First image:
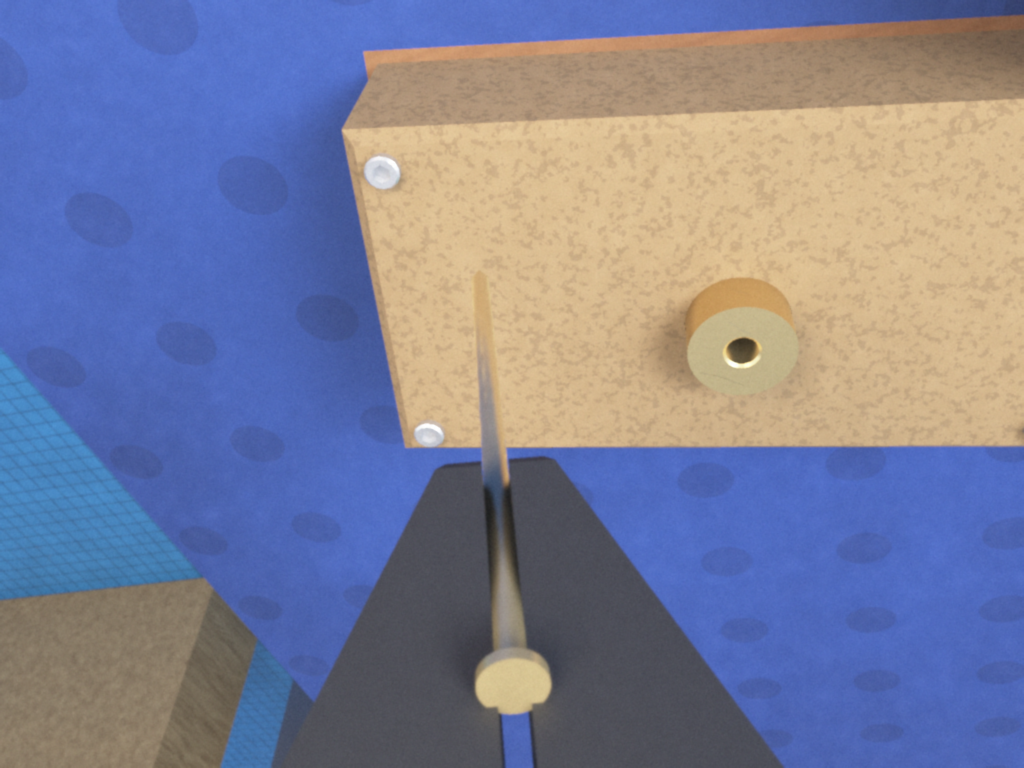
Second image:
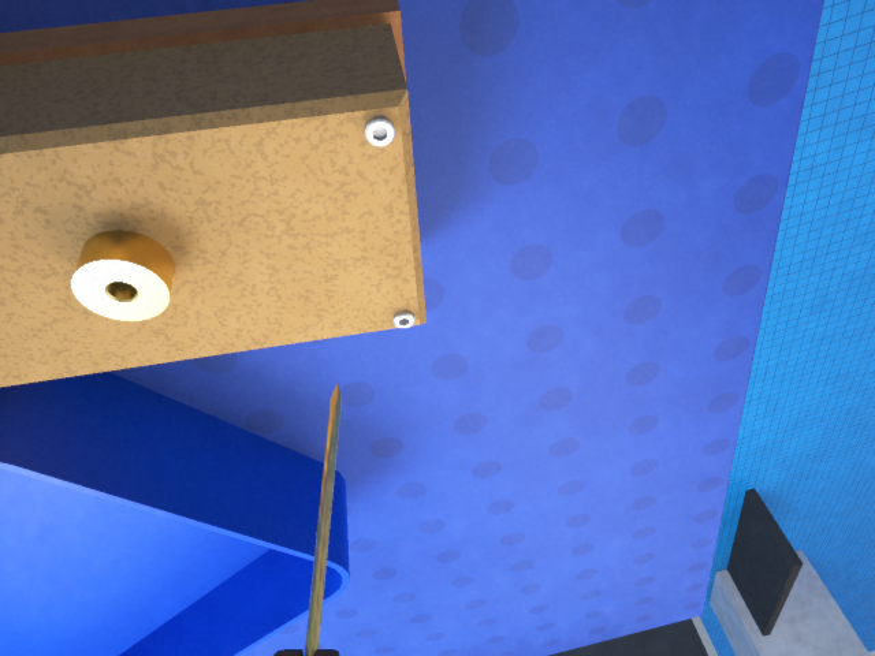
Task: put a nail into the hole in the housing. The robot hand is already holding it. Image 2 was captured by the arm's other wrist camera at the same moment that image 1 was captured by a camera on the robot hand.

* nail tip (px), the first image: [479, 271]
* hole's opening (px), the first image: [742, 352]
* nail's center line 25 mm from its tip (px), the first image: [486, 360]
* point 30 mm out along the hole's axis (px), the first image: [764, 496]
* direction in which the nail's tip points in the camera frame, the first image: [-0.06, -0.47, 0.88]
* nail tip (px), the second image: [337, 383]
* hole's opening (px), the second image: [121, 292]
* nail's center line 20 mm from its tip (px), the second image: [328, 481]
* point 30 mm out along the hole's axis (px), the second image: [83, 435]
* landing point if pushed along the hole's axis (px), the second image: [335, 338]
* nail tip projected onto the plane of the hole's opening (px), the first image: [489, 225]
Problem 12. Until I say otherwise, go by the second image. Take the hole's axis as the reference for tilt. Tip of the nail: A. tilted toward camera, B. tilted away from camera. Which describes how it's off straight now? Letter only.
A
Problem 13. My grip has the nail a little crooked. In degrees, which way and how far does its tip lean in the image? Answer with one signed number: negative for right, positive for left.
-6°
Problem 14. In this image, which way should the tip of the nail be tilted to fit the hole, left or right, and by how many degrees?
Left, 6 degrees
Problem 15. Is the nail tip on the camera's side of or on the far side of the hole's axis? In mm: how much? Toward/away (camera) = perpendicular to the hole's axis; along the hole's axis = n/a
8.9 mm to the far side
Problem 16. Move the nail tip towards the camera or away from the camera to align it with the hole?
towards
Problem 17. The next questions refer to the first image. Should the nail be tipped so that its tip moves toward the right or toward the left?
Its tip should move toward the right.
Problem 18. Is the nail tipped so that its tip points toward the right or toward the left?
Its tip points toward the left.
